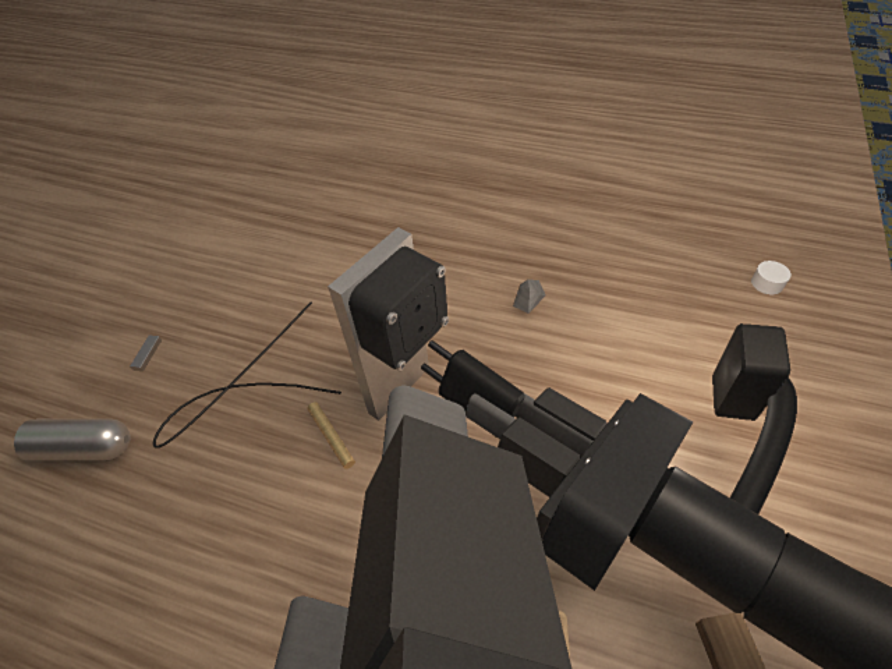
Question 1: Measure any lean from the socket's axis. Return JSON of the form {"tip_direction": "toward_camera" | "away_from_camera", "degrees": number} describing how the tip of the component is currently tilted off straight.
{"tip_direction": "toward_camera", "degrees": 6}

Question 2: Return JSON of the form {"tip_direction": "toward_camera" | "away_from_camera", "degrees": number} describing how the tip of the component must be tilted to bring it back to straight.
{"tip_direction": "away_from_camera", "degrees": 6}

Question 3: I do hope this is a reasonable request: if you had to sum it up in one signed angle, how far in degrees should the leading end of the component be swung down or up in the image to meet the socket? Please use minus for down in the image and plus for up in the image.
-4°

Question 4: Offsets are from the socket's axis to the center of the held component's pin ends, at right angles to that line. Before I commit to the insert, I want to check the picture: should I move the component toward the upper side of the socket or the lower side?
Move it toward the upper side in the picture.

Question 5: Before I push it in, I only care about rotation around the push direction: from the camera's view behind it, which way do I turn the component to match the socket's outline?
Counterclockwise

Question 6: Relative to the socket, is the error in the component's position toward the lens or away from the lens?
Away from the lens

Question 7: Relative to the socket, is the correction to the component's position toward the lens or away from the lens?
Toward the lens
